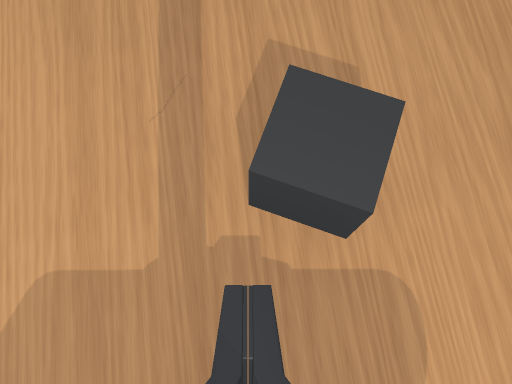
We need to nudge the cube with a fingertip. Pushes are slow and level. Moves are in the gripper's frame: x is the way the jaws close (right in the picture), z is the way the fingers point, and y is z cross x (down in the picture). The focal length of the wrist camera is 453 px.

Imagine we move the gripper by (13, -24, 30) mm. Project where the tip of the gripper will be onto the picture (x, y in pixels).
(287, 183)

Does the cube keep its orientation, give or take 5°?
No.
